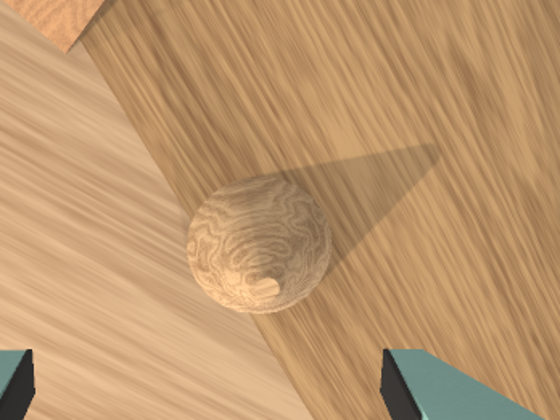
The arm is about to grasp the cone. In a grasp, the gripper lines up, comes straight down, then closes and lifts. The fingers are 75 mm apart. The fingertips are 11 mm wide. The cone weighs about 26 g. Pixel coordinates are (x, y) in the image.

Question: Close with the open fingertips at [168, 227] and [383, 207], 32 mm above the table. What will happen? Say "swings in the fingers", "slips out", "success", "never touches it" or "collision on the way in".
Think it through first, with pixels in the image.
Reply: Way in: clear.
Between the pads: nothing. They close 6 mm to the side of it.
Answer: never touches it
